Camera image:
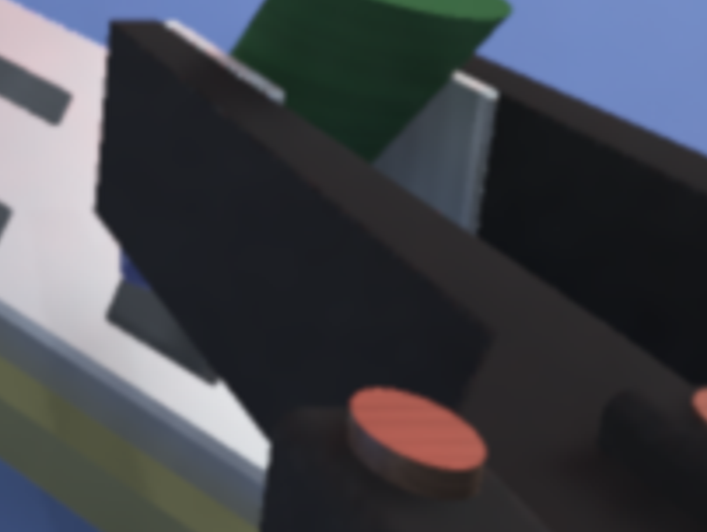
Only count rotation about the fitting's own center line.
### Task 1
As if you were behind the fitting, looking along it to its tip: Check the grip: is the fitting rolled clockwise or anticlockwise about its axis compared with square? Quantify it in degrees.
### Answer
20.1° clockwise
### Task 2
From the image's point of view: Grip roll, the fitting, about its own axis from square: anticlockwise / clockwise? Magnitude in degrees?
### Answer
20.1° clockwise
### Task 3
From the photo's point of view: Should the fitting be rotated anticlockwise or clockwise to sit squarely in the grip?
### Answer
Anticlockwise
